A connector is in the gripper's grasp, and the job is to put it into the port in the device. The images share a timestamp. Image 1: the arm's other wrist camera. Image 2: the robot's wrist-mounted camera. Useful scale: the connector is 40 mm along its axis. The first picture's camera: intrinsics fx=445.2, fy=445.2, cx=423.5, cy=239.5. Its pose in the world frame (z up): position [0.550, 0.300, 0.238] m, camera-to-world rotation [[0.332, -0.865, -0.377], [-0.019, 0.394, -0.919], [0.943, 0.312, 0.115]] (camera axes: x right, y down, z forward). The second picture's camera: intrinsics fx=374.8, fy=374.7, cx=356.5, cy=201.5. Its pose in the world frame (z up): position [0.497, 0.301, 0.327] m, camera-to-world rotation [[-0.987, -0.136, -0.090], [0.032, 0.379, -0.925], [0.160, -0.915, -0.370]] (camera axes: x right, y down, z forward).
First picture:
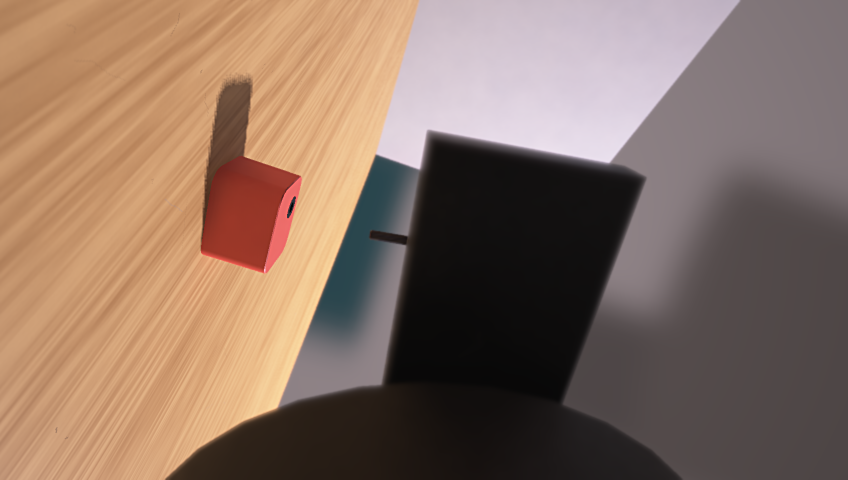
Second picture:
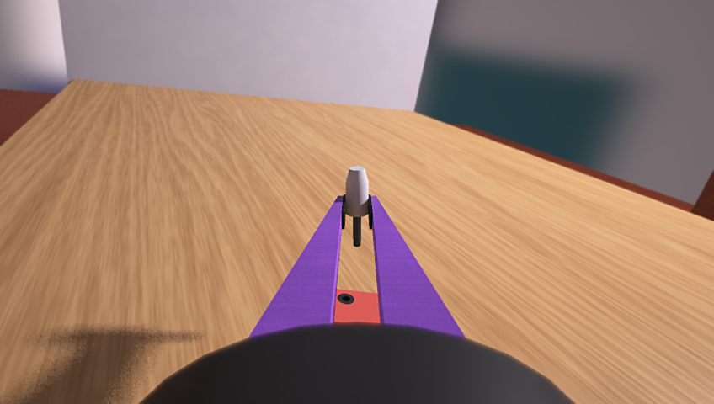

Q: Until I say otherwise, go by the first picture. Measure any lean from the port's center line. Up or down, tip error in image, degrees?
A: Down 9°
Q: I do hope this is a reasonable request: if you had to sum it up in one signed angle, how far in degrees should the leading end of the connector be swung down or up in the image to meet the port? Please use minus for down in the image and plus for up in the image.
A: +9°
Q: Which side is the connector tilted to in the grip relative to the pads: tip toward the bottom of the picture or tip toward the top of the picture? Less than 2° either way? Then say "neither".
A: neither
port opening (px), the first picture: (291, 207)
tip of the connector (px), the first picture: (369, 234)
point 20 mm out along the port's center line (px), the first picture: (340, 223)
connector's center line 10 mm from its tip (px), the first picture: (394, 238)
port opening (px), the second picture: (345, 298)
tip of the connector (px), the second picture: (357, 245)
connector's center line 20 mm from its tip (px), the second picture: (357, 209)
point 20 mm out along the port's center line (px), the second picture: (351, 266)
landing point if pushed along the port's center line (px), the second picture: (347, 298)
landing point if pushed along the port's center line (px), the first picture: (291, 208)
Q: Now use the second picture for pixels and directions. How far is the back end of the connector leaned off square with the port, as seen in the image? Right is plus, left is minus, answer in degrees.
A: -9°
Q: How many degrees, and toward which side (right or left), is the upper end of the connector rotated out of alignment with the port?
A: 9° to the left
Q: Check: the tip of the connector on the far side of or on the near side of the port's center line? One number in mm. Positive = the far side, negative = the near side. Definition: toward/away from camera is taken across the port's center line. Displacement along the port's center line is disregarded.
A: 0.4
